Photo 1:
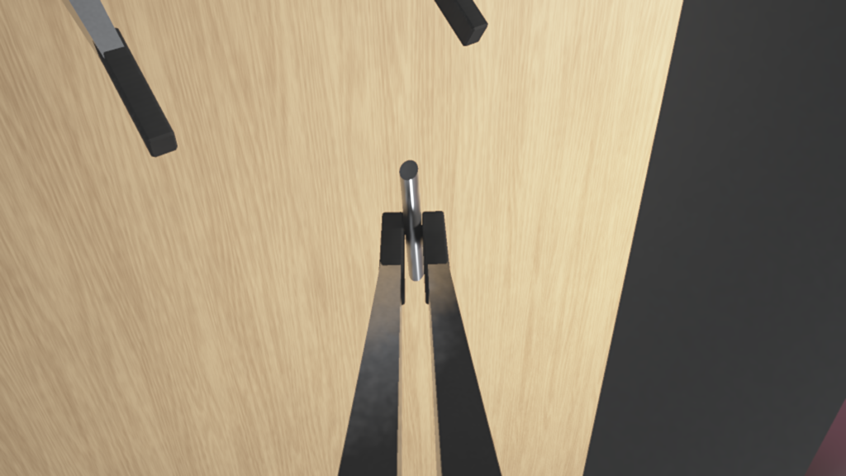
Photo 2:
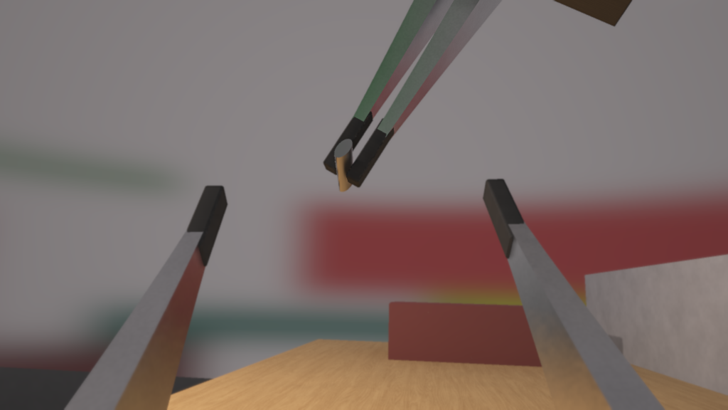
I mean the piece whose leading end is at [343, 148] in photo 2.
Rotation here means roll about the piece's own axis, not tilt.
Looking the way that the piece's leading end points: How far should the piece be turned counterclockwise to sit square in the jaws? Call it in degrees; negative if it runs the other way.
-5
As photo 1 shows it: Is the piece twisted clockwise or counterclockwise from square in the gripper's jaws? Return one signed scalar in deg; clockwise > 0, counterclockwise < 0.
5
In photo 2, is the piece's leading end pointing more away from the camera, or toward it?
toward
